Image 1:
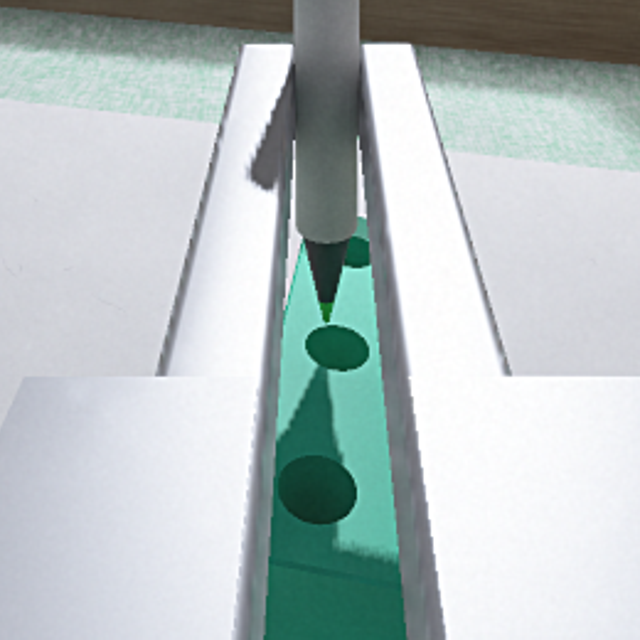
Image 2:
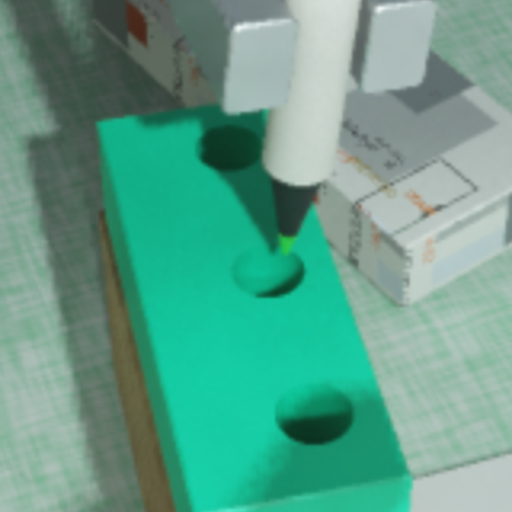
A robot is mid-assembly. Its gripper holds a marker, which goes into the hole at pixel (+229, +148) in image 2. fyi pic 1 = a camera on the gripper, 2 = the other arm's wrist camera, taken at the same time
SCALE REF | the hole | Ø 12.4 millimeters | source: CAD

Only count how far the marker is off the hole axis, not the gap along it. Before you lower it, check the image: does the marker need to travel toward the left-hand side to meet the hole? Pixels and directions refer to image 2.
Yes
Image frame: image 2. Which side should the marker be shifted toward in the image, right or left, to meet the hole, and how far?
Left, 9.4 mm
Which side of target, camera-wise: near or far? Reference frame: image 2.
Near.
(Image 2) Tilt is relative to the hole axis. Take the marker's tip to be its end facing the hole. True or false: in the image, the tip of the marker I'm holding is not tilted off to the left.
False
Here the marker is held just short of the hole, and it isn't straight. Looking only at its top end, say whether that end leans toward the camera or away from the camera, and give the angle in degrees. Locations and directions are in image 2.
Away from the camera, 1.8°
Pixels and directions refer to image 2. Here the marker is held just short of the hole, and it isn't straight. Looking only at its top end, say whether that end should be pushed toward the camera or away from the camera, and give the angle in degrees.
Toward the camera, 1.8°
